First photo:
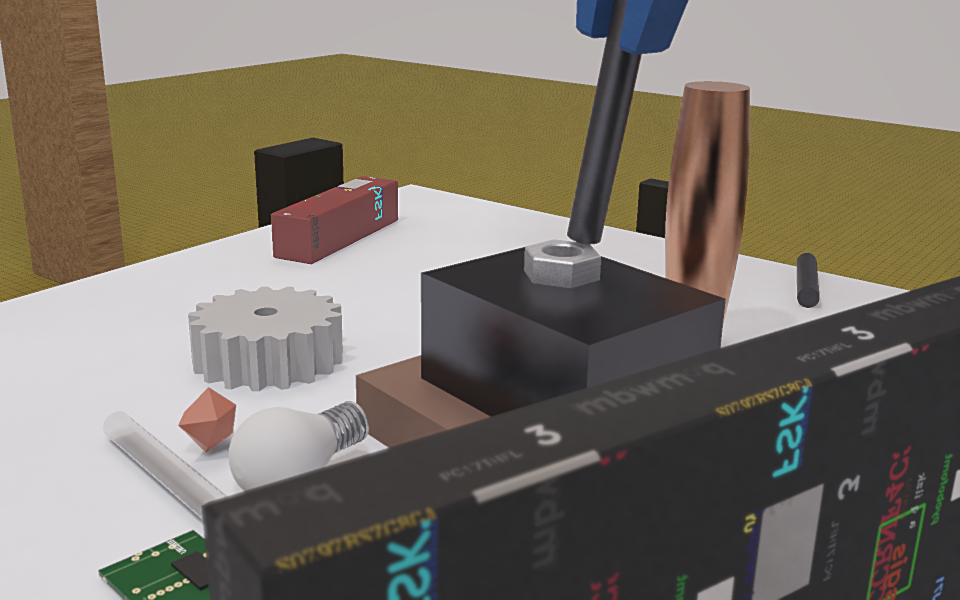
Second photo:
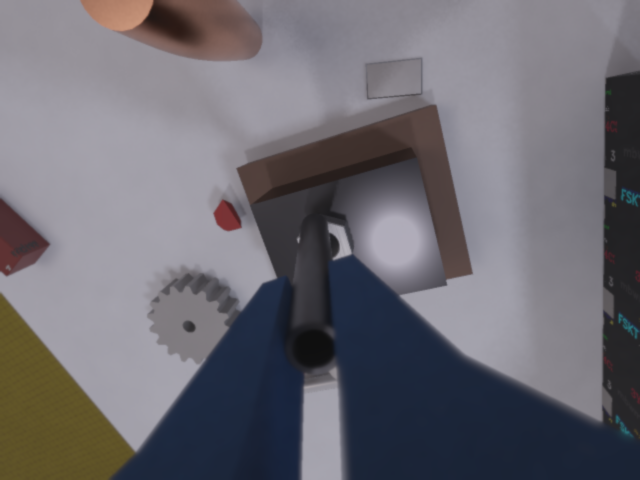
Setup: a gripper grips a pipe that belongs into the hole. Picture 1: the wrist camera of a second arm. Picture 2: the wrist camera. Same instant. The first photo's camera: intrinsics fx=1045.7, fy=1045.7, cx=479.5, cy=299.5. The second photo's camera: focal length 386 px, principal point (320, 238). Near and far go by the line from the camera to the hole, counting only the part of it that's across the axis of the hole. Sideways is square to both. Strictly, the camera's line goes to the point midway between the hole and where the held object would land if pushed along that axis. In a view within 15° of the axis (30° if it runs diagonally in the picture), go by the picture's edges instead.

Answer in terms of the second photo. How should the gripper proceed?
Swing the pipe's rear end 7° left and 8° away from the camera, pivoting on its tip. Move the pipe 6.4 mm right and 6.1 mm away from the camera. Then push it straight in.
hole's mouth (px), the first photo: (562, 250)
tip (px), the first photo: (583, 236)
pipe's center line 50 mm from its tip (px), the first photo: (620, 62)
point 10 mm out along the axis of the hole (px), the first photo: (564, 215)
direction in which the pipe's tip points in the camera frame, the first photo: [-0.14, 0.87, 0.47]
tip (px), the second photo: (314, 226)
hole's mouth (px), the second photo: (324, 246)
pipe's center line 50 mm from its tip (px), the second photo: (314, 277)
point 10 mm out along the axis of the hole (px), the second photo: (320, 256)
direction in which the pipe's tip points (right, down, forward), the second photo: [-0.01, -0.27, 0.96]
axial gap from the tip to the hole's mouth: 2.1 mm
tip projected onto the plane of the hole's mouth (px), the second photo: (315, 224)
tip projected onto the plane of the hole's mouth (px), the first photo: (583, 244)
